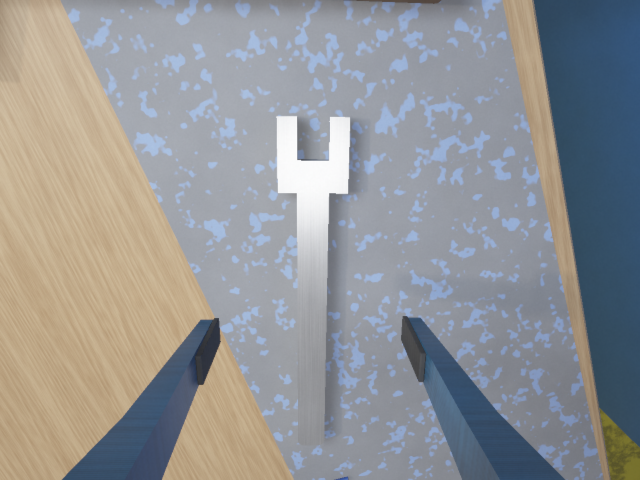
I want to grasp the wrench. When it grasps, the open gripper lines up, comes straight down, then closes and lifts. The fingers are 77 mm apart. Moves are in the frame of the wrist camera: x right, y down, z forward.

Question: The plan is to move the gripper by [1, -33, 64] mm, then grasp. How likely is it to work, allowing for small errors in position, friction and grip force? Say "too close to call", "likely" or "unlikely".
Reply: too close to call
